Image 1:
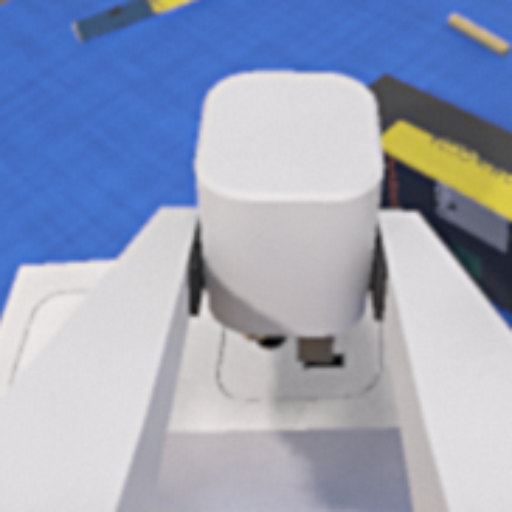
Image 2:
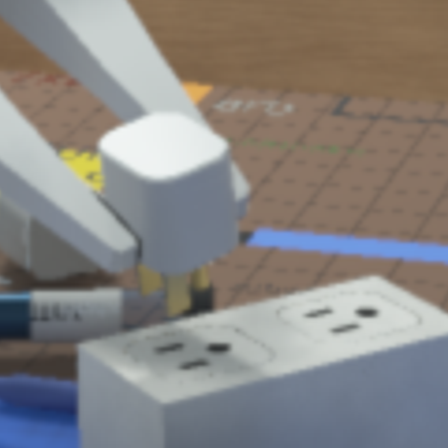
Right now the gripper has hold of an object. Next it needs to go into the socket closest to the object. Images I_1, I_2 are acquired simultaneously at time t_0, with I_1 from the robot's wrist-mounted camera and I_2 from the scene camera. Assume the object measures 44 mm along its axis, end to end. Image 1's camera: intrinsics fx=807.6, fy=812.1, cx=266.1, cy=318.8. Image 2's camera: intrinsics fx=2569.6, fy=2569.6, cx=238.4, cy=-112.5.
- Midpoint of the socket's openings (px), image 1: (300, 335)
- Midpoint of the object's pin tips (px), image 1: (286, 333)
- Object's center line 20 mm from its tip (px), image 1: (287, 251)
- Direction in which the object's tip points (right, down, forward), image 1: [0.00, 0.69, 0.73]
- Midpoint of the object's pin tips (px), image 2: (181, 294)
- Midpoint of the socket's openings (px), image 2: (199, 352)
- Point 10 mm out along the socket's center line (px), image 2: (198, 315)
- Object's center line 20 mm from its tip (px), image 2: (173, 226)
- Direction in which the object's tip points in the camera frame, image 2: [0.10, 0.91, 0.39]
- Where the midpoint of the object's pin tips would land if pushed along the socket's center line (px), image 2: (182, 341)
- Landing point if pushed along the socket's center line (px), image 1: (297, 372)
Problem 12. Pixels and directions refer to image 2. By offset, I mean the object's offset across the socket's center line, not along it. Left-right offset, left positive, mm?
4 mm
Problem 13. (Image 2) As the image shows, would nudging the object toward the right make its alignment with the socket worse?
No
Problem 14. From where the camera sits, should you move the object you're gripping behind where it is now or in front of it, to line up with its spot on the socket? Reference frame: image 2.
In front
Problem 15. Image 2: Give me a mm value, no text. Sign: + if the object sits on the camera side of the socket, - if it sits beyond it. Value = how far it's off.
-8
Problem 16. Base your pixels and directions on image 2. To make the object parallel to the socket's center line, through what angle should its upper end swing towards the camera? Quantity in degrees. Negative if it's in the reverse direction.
-11.1
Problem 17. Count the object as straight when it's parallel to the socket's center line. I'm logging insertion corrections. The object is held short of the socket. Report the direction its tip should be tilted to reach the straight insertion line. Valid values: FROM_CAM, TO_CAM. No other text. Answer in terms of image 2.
TO_CAM
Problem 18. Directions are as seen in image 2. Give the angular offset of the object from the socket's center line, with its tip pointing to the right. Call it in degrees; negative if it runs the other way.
5.3
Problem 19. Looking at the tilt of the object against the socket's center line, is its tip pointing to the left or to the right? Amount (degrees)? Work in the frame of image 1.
11.6° left
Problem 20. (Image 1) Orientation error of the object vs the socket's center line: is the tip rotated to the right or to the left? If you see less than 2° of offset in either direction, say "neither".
Left
